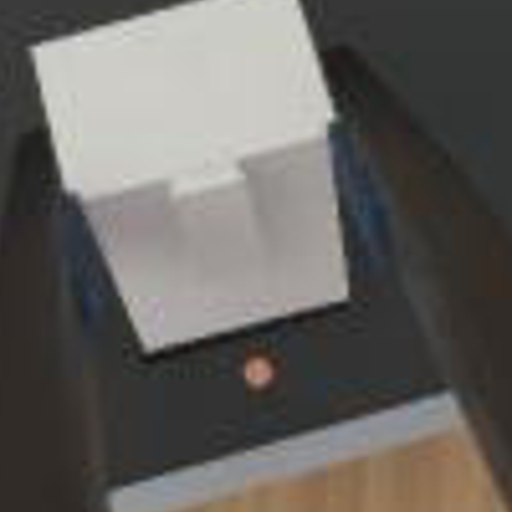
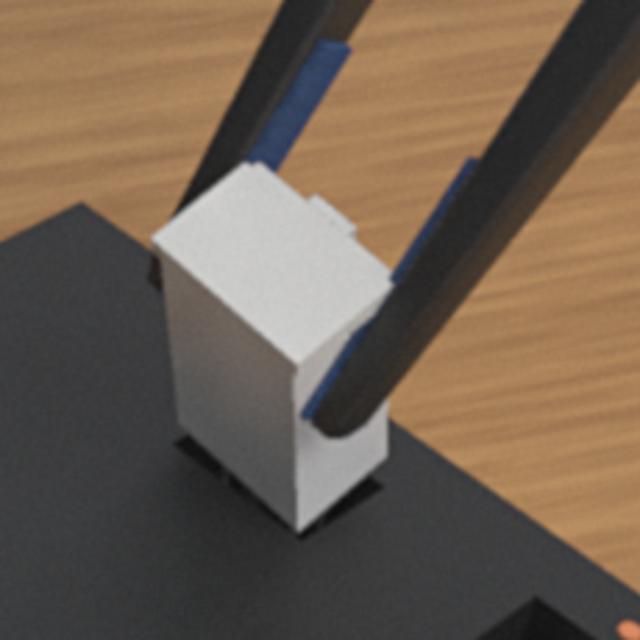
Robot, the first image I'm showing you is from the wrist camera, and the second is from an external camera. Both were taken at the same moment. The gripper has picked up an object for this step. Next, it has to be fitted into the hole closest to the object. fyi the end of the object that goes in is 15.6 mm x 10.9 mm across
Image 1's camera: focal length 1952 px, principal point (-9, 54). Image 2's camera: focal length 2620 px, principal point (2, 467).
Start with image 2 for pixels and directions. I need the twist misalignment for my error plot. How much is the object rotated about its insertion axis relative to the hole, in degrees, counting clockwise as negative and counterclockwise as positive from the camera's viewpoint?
-3°

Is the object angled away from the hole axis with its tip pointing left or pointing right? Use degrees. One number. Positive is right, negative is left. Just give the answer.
7

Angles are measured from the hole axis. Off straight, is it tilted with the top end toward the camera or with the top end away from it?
Top toward

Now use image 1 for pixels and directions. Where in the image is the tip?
(229, 260)

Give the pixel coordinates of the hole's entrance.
(224, 264)

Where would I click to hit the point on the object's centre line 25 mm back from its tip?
(190, 120)

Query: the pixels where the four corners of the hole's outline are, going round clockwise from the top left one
(101, 221), (302, 162), (348, 307), (144, 366)

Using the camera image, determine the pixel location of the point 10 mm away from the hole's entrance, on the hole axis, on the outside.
(236, 257)

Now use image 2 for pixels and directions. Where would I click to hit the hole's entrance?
(278, 465)

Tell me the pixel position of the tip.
(281, 441)

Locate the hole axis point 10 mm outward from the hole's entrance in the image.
(296, 382)

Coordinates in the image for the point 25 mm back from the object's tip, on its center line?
(275, 290)

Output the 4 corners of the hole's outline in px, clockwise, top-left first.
(171, 443), (256, 393), (386, 487), (302, 542)

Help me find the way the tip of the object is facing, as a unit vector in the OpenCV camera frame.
[0.11, 0.49, 0.86]

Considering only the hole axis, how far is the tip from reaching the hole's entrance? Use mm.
2.9 mm

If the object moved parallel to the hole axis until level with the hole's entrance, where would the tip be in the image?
(276, 465)

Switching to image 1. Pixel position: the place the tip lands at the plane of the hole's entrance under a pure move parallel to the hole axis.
(225, 262)
